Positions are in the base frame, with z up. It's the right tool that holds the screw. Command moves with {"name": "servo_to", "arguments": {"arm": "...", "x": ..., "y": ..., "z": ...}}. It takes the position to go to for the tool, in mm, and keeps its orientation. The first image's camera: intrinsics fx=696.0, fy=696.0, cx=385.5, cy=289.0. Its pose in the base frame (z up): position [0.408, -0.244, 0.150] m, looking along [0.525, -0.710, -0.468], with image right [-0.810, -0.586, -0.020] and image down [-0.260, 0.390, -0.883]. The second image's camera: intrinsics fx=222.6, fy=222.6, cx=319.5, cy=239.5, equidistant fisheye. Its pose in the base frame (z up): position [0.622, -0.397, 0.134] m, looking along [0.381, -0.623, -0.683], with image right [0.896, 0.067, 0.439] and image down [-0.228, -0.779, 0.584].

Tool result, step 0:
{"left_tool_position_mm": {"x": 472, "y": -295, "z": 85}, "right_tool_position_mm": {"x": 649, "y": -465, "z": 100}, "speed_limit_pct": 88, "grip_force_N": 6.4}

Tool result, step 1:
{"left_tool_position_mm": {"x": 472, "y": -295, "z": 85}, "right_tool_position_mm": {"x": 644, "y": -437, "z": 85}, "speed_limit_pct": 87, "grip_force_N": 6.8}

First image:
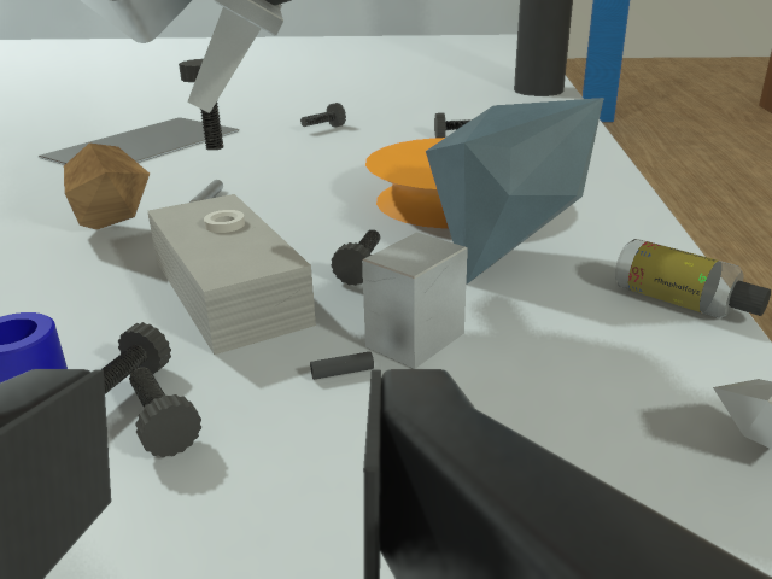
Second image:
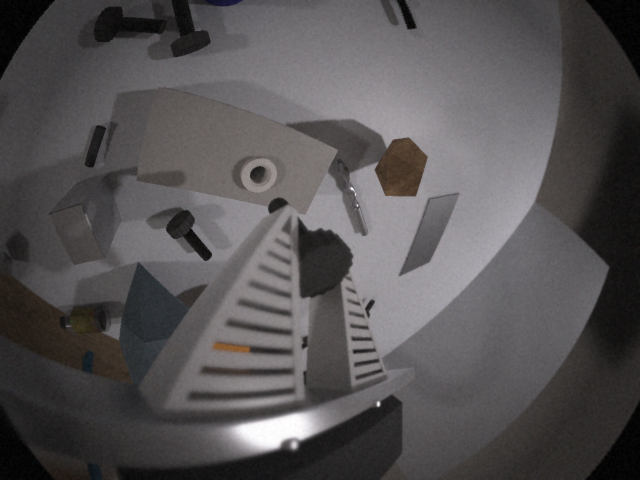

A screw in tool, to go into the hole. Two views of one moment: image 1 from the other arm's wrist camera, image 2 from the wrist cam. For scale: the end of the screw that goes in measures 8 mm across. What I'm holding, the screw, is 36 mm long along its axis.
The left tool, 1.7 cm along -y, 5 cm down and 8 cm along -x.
{"name": "servo_to", "arguments": {"arm": "left", "x": 392, "y": -312, "z": 35}}
